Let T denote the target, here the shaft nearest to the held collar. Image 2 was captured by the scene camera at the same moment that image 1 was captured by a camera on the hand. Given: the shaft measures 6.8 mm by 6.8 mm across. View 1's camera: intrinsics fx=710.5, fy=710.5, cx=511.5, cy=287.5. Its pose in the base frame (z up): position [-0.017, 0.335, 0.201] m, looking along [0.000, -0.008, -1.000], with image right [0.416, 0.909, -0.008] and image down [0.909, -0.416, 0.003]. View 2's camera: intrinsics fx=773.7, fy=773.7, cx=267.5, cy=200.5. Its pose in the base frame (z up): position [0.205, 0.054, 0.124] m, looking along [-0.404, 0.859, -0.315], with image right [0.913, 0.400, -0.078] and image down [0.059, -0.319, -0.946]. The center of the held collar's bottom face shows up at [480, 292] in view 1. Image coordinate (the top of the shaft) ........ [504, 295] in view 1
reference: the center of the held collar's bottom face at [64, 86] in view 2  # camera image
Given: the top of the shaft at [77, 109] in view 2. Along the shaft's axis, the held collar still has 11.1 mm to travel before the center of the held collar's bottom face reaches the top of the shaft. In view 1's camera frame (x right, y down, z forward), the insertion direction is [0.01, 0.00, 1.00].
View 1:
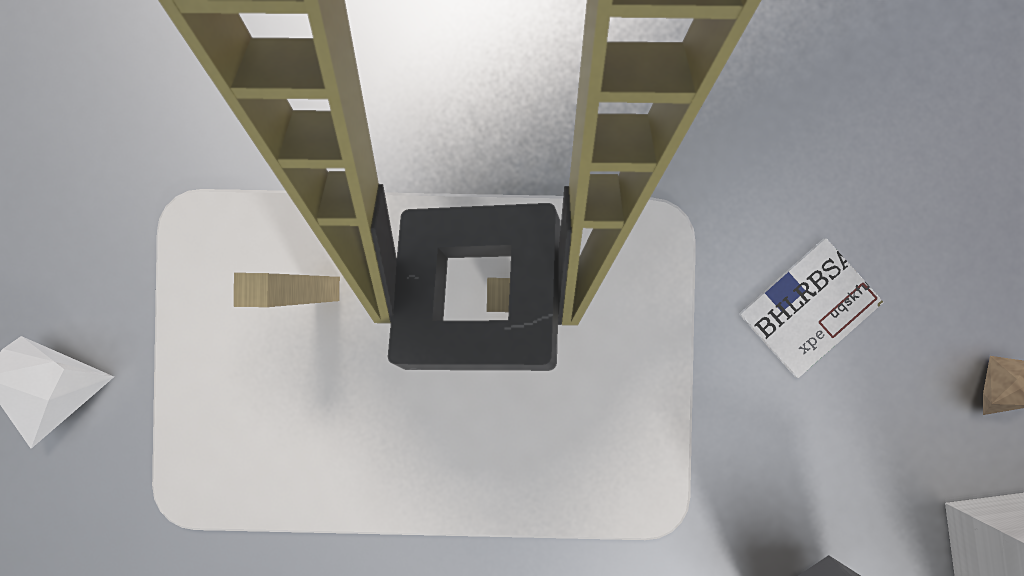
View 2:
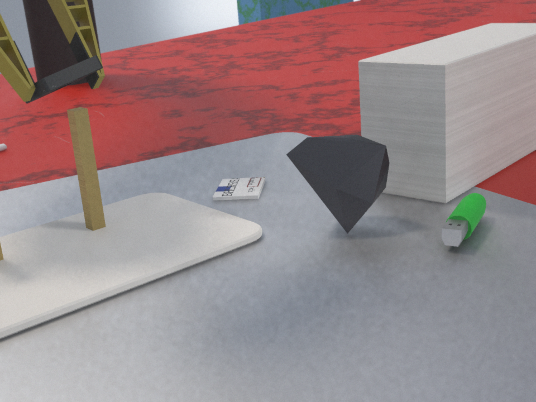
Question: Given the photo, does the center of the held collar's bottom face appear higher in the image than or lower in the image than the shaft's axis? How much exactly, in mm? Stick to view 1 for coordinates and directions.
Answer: higher, 0.6 mm

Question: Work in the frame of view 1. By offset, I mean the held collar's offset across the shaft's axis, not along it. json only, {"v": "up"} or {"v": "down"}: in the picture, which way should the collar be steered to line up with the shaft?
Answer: {"v": "down"}

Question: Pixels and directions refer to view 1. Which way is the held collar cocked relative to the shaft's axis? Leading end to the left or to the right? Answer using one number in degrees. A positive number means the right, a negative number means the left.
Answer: +12

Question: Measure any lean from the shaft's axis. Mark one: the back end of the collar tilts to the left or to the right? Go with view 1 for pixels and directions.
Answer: left

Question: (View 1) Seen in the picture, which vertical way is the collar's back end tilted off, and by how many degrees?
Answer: Up, 16°

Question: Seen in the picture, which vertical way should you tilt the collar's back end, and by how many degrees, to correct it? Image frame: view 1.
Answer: Down, 16°

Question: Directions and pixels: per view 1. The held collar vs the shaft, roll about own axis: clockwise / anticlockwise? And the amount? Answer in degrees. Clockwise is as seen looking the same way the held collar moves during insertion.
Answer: anticlockwise, 1 degree

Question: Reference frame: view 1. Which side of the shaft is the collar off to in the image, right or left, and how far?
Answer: Left, 4.0 mm

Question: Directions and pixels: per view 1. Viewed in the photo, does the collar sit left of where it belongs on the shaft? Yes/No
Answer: Yes

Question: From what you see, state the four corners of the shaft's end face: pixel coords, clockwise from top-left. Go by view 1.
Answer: [487, 277], [521, 278], [520, 312], [486, 311]

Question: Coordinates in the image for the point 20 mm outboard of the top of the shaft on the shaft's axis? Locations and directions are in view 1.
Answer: [501, 296]

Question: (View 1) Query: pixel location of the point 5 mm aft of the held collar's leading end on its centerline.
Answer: [473, 284]

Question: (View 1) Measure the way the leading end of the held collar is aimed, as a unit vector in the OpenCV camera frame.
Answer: [0.21, 0.28, 0.94]

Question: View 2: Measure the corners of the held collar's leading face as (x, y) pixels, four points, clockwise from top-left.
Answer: [25, 104], [48, 92], [104, 67], [78, 80]

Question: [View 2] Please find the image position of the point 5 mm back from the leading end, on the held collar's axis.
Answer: [59, 75]

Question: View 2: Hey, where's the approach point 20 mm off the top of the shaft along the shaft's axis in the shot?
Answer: [70, 64]

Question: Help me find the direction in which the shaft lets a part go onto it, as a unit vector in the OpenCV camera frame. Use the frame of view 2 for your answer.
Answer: [0.08, 0.95, 0.31]

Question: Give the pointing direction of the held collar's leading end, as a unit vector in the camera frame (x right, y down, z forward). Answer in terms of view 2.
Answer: [0.41, 0.88, 0.22]

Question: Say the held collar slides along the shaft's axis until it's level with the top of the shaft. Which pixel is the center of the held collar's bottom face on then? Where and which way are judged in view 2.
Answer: [68, 110]

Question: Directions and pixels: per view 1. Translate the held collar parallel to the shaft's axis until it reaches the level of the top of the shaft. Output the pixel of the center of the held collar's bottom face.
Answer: [483, 291]

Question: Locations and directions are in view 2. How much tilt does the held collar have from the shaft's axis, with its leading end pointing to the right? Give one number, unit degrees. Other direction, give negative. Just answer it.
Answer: +18
